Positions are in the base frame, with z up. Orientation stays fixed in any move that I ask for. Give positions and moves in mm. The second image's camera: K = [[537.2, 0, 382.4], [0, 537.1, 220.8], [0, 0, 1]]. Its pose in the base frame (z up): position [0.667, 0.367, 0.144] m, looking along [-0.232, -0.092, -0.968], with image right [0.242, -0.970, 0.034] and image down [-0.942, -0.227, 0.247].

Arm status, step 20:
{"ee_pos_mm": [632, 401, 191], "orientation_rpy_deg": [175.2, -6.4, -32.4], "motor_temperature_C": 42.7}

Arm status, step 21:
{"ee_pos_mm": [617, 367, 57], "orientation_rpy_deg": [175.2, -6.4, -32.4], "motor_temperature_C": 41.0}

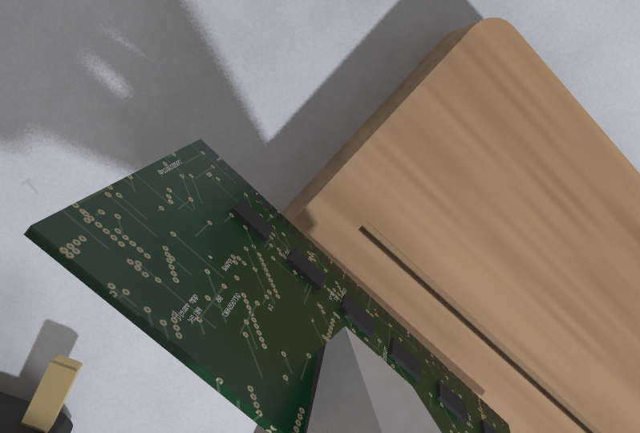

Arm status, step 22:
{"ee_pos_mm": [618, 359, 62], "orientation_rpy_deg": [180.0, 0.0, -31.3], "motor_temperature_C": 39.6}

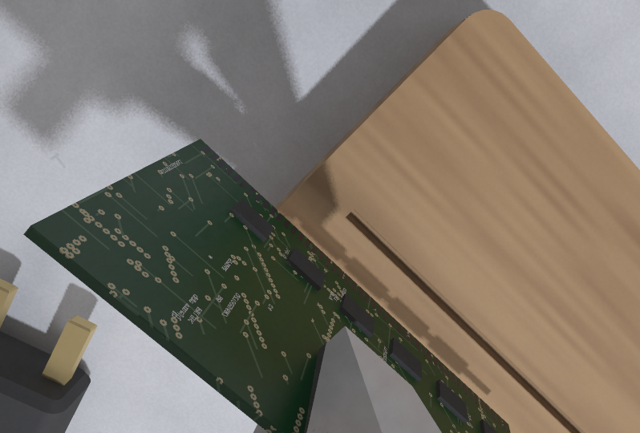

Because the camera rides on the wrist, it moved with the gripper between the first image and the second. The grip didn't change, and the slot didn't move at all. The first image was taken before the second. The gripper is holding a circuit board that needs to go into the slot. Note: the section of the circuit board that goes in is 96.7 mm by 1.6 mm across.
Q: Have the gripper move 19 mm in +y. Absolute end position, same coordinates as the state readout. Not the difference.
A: [618, 378, 62]

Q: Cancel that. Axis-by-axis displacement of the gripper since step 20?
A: [-14, -42, -129]
